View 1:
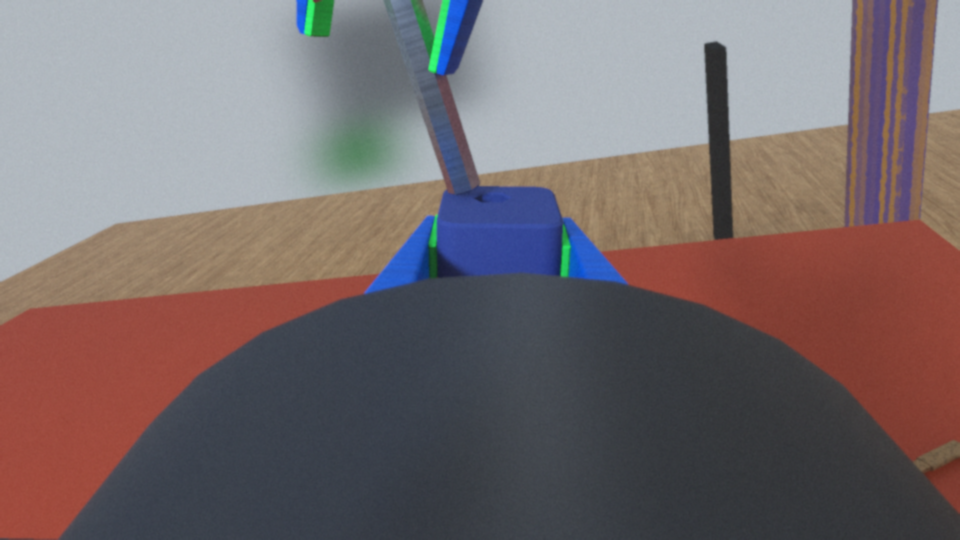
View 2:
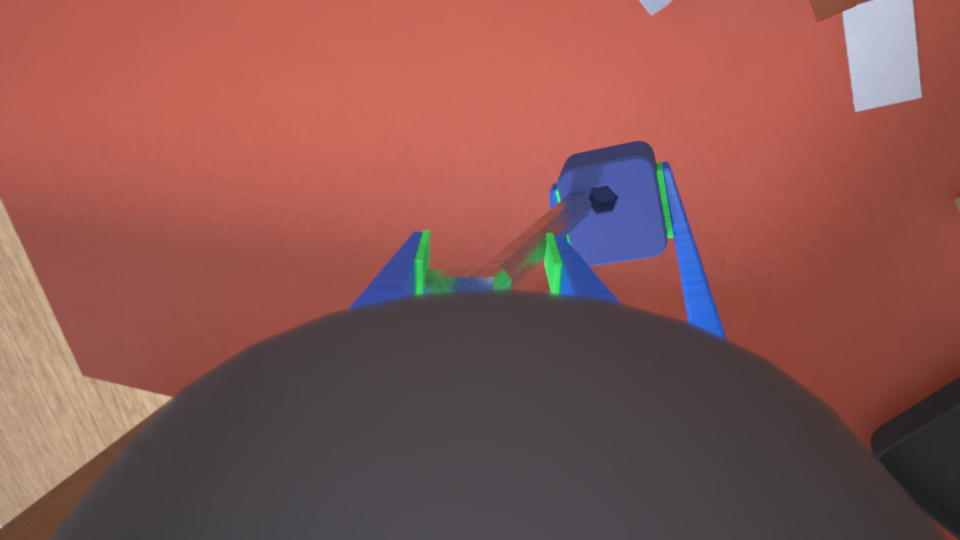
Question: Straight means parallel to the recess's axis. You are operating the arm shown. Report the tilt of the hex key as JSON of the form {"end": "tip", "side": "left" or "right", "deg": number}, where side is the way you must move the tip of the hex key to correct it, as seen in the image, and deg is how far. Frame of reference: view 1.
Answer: {"end": "tip", "side": "left", "deg": 18}

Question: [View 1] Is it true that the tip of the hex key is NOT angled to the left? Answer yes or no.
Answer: yes

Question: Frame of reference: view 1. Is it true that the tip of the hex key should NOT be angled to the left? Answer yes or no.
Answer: no

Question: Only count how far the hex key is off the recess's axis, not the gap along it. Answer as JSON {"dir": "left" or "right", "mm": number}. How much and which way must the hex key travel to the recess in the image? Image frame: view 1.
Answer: {"dir": "right", "mm": 7.2}

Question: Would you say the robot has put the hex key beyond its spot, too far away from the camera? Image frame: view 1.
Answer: Yes

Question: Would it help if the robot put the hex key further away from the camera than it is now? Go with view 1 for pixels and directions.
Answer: No

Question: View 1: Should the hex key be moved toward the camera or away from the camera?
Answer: toward the camera
